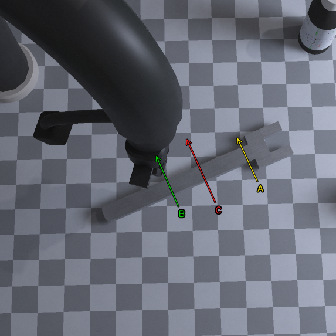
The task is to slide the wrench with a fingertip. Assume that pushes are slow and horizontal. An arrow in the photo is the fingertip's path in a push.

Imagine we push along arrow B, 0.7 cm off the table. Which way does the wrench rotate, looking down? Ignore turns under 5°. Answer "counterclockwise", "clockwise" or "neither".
clockwise
